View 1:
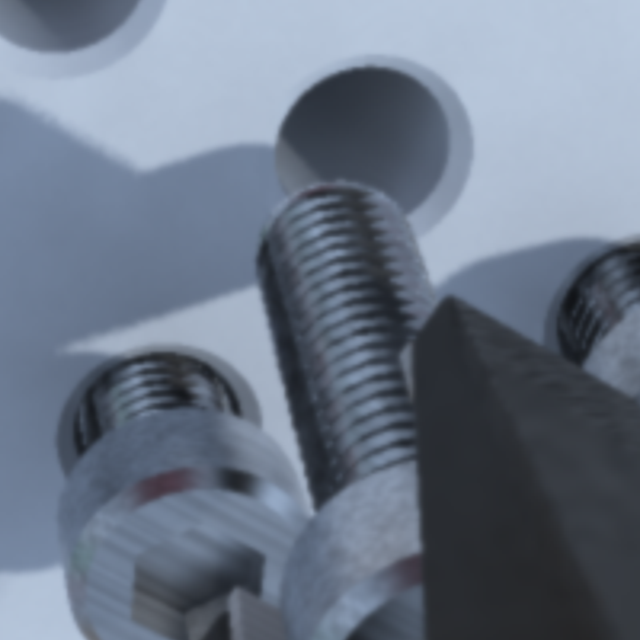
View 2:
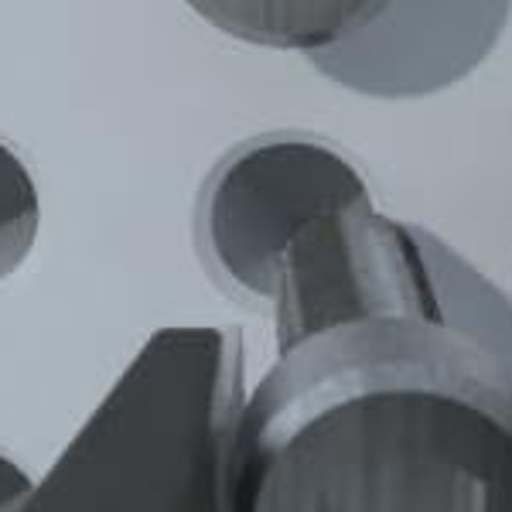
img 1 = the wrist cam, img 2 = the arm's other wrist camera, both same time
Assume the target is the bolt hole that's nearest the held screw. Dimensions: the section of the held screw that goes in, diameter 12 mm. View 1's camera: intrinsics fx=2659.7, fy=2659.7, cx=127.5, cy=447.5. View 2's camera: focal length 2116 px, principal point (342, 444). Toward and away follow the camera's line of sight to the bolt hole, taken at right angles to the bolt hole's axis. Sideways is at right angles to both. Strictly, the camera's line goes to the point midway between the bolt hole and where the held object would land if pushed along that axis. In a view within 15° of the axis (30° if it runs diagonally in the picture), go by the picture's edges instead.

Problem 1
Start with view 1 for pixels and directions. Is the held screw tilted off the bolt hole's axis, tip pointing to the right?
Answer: Yes

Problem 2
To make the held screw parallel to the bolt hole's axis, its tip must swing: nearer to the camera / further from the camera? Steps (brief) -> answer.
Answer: Tip at (333, 249)
30 mm back along its center line: (402, 479)
If it were straight, that would be at (417, 451)
The difference has a component of 19.7 px further from the camera
At about 13.44 px/mm, that's 19.7 / 13.44 = 1.5 mm
Its tail end leans asin(1.5 / 30) = 3° that way, so its tip points nearer to the camera
So: Further

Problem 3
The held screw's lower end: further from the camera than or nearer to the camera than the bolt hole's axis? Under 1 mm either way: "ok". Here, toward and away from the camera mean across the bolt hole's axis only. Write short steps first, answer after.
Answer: View 1: tip at (333, 249), bolt hole at (366, 157)
View 2: tip at (348, 278), bolt hole at (291, 227)
Let g be the gap along the axis, d the offset away from view 1's camera, and s the offset to the right in view 1
s ≈ -5.0 mm
In view 1 it looks 5.0 mm out along the axis: 0.43 g + 0.9 d + 0.03 s = 5.0
In view 2 it looks 3.2 mm out along the axis: 0.26 g - 0.88 d - 0.39 s = 3.2
Solving: g = 9.2 mm, d = 1.3 mm
So: Further

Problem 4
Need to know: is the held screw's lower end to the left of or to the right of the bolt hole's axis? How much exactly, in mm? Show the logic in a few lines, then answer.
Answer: Tip at (333, 249), bolt hole at (366, 157)
Gap along the axis ≈ 9.0 mm
Pushed straight in, it lands at (312, 199)
Its miss has a component of 66.7 px to the left
Scale that way ≈ 13.35 px/mm
Offset = 66.7 / 13.35 = 5.0 mm
So: Left, 5.0 mm
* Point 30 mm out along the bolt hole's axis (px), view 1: (452, 337)
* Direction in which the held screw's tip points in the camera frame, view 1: [-0.08, -0.55, 0.83]
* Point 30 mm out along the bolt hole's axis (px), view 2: (272, 339)
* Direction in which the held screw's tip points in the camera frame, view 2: [-0.05, -0.34, 0.94]
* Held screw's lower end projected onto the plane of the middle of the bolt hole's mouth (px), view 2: (350, 247)
